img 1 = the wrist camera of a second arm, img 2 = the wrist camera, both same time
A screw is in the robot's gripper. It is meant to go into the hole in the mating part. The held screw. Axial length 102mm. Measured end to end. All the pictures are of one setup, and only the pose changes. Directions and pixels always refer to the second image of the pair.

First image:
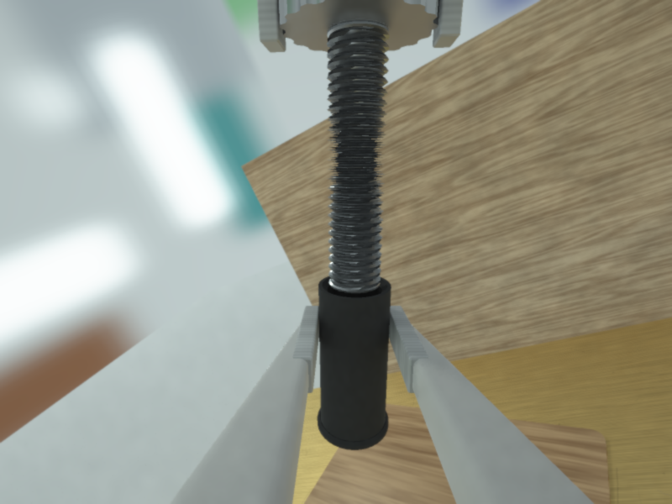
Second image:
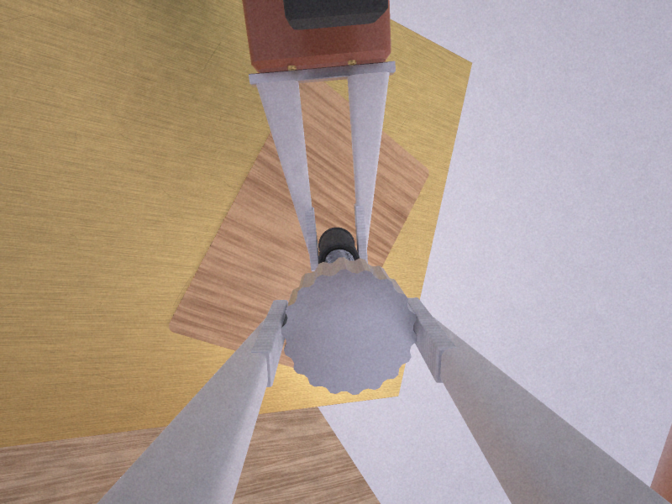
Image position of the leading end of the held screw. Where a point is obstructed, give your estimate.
(339, 263)
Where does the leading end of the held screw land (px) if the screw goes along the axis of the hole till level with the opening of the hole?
(339, 263)

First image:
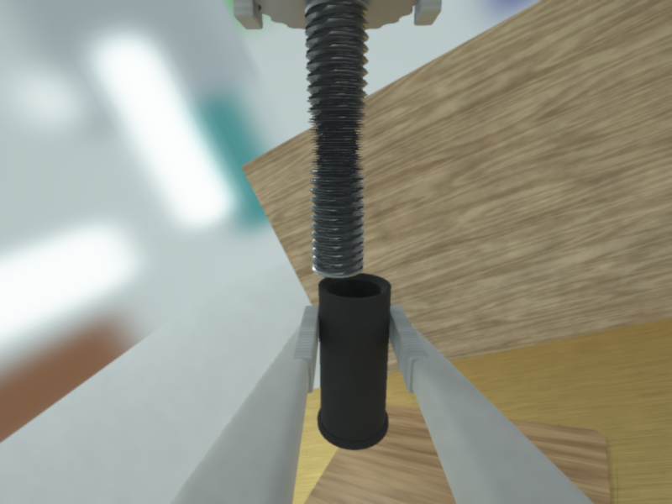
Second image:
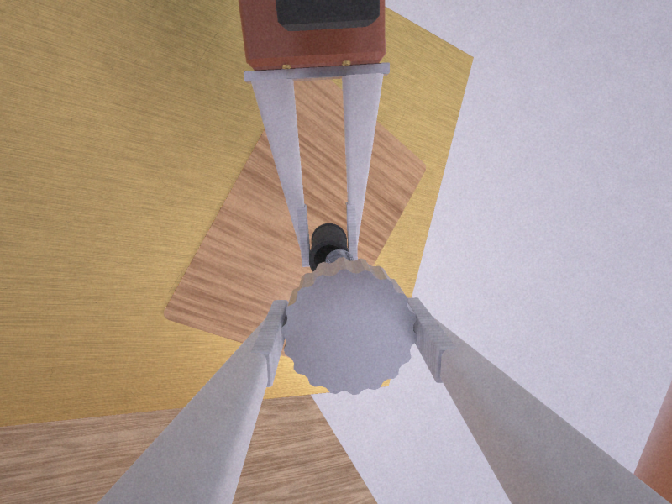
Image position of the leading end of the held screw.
(339, 263)
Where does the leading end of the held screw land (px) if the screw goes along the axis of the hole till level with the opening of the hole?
(339, 261)

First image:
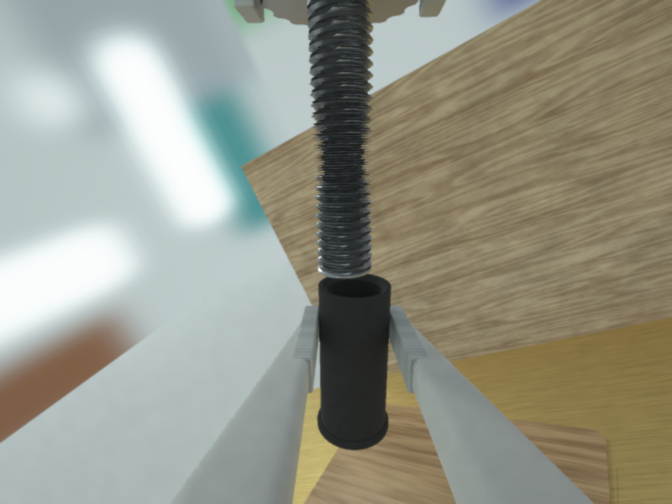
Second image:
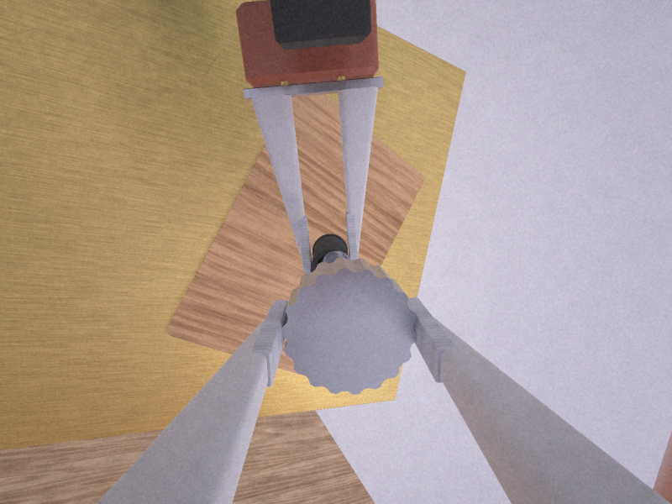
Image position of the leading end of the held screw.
(336, 265)
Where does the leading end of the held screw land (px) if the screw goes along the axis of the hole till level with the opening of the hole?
(336, 262)
